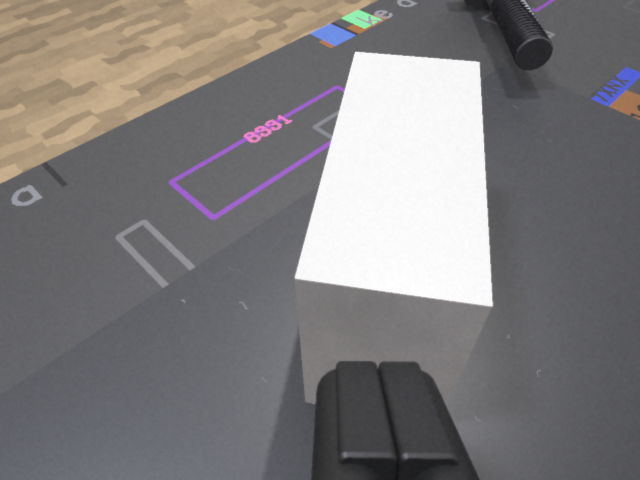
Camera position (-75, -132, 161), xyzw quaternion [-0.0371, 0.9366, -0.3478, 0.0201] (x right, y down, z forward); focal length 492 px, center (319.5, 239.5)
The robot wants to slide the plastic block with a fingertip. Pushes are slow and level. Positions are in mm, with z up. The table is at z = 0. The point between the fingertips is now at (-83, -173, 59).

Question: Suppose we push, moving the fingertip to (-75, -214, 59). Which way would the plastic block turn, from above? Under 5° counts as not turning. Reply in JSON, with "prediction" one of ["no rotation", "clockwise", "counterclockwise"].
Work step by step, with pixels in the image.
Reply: The push goes from (376, 410) to (350, 258).
In the image, it goes mostly up.
The center of mass is at (394, 228). Projected to the push's height, it's at (402, 177).
The push's line passes left of the center of mass.
Pushing up, left of the center of mass, turns it clockwise.
Answer: {"prediction": "clockwise"}

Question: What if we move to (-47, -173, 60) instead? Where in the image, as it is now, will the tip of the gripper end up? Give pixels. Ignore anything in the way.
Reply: (209, 395)

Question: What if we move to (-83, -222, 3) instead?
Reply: (366, 337)
